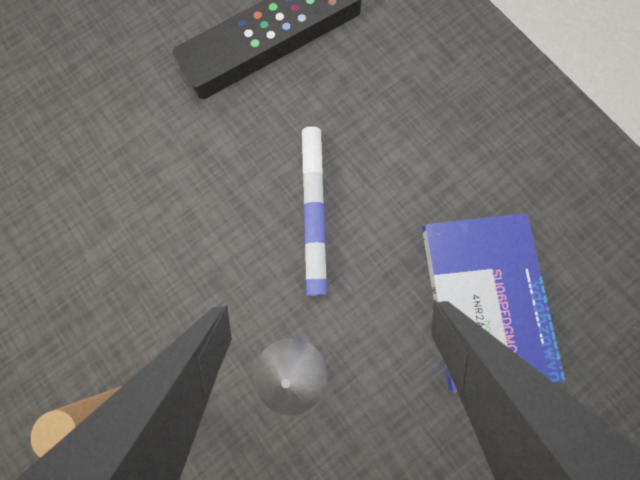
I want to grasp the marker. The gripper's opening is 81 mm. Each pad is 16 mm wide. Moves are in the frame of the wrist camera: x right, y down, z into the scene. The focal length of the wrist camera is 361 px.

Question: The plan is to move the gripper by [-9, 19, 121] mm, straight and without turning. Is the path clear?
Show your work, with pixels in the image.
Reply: Path of the gripper's tip: [330, 320] to [313, 308]
Height above the table: 148 mm to 26 mm
Nothing is in the way.
Answer: Yes.

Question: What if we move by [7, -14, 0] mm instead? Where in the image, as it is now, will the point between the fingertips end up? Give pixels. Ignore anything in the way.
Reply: [348, 283]

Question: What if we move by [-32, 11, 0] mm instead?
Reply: [251, 348]

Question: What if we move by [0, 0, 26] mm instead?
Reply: [328, 307]

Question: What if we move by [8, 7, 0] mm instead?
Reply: [351, 336]

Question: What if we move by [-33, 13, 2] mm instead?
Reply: [248, 350]

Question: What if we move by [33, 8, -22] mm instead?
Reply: [428, 359]

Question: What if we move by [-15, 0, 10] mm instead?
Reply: [295, 314]

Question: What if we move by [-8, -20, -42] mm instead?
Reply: [306, 283]
